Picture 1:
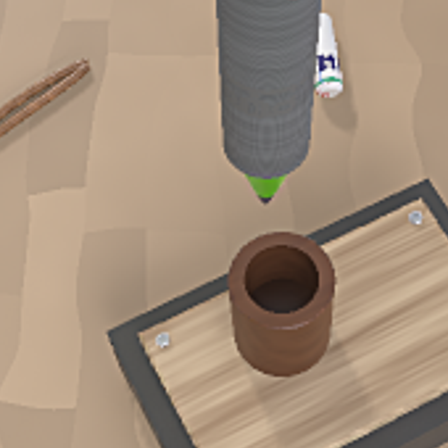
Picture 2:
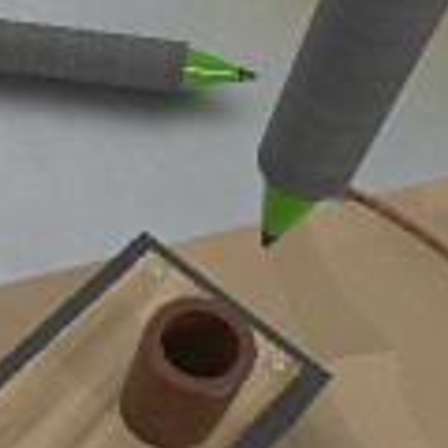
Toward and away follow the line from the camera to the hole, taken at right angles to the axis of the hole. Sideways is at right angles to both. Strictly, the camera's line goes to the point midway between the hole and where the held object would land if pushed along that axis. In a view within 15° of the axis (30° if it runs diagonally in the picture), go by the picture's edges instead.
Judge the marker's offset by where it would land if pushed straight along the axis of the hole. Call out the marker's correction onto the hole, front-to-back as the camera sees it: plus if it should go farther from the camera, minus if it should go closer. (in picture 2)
-2.5 mm
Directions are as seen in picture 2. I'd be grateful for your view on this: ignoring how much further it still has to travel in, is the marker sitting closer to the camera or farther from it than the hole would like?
farther
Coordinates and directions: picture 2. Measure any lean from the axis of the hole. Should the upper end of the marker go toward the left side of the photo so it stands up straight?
No
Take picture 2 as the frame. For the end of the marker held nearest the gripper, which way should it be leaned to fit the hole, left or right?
right
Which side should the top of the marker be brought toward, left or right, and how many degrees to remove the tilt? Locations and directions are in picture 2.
Right, 2°
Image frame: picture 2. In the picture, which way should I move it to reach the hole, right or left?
left
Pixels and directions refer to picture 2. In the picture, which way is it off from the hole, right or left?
right
